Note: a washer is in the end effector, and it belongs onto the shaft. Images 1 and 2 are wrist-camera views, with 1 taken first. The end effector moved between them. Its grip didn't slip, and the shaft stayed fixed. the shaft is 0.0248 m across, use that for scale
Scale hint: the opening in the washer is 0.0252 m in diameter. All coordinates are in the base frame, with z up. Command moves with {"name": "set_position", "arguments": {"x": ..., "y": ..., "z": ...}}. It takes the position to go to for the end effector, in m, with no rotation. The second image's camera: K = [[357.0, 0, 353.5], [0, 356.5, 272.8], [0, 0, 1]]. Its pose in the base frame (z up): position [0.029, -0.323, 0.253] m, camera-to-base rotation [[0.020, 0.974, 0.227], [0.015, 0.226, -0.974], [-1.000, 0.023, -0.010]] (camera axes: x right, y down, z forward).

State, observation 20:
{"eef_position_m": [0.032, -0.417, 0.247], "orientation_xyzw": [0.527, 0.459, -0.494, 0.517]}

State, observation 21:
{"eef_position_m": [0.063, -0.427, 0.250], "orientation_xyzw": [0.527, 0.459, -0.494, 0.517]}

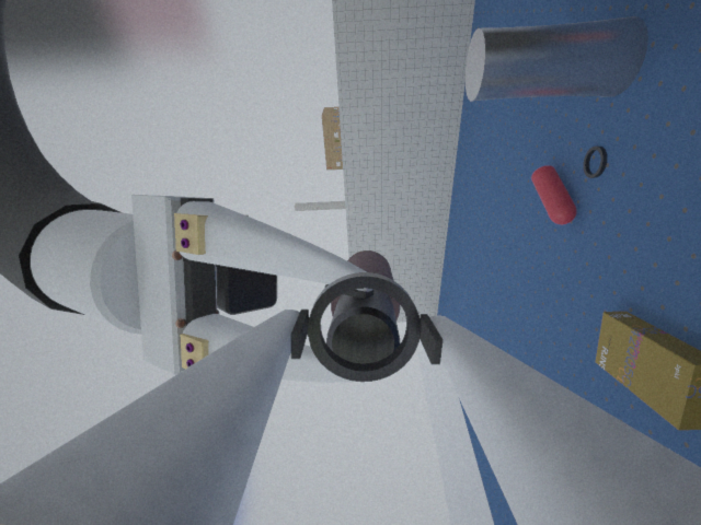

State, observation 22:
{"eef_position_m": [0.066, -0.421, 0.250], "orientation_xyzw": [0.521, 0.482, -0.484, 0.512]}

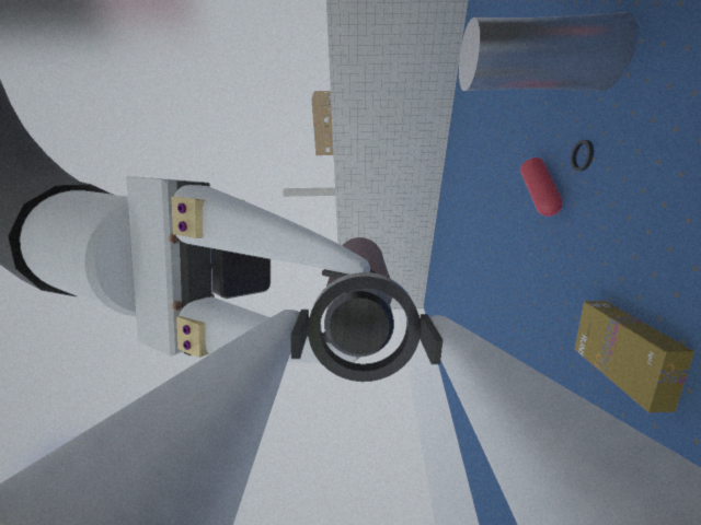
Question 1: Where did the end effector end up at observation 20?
[0.032, -0.417, 0.247]
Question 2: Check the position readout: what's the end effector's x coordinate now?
0.066
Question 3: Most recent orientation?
[0.521, 0.482, -0.484, 0.512]
